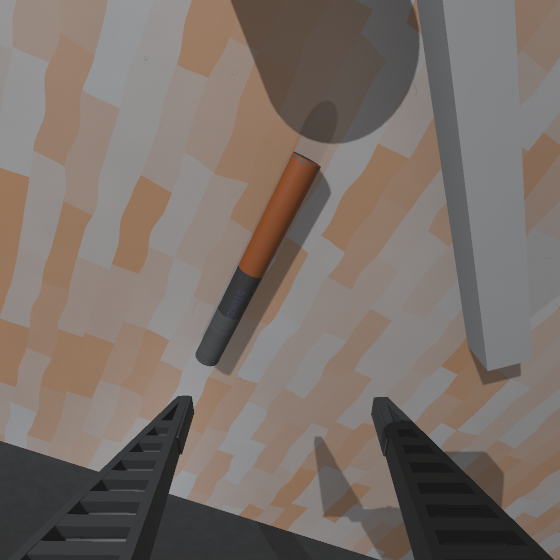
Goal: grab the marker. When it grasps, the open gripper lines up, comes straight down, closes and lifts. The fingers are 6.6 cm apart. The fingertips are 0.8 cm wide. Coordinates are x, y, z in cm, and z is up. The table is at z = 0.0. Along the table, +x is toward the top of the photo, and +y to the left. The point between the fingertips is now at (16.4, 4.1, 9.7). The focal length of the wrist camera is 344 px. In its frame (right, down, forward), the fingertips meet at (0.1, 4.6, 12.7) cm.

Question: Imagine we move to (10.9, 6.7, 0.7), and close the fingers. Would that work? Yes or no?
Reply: No

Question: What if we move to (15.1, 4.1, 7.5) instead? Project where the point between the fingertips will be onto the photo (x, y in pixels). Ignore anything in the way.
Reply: (283, 387)

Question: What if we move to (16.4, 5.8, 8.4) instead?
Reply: (241, 378)
